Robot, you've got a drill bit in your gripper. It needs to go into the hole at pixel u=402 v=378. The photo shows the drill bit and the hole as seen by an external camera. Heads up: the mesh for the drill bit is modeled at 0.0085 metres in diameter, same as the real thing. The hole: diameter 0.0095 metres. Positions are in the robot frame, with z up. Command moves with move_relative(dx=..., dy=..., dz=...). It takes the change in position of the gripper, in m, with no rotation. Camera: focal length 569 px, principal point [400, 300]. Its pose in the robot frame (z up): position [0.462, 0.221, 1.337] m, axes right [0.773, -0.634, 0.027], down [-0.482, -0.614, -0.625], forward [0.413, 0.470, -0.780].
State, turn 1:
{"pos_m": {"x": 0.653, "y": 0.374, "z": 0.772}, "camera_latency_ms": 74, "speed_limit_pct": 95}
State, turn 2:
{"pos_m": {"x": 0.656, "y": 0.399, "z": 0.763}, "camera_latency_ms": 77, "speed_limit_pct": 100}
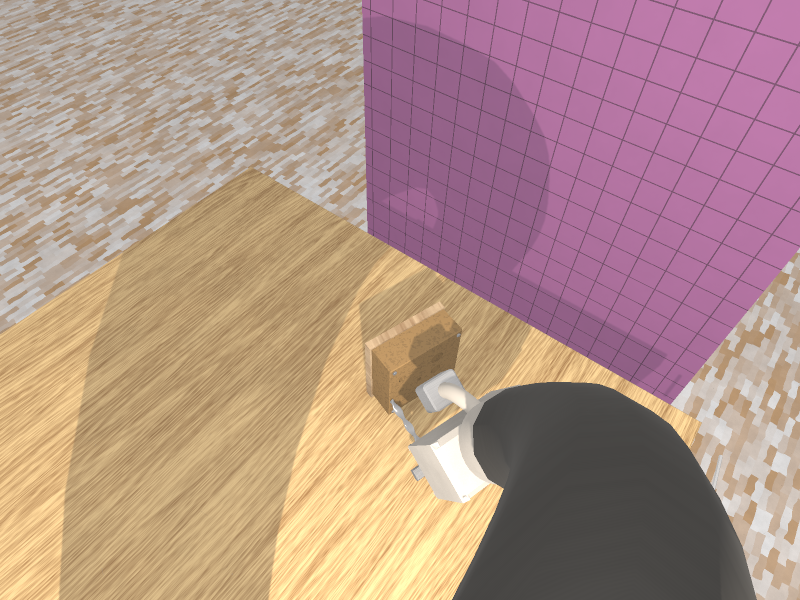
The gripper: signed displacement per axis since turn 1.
{"x": 0.003, "y": 0.025, "z": -0.009}
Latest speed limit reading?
100%
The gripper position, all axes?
{"x": 0.656, "y": 0.399, "z": 0.763}
